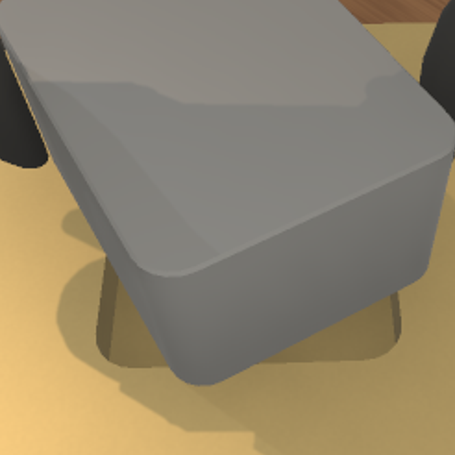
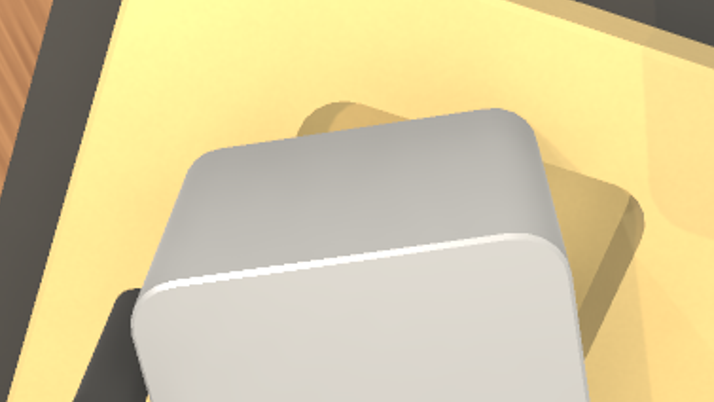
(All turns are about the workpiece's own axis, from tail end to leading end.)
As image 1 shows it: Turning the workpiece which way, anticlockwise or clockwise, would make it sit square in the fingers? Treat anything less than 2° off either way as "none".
Clockwise

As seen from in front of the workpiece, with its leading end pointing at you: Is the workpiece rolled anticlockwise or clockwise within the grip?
Clockwise

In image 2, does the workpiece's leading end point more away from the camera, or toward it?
Away
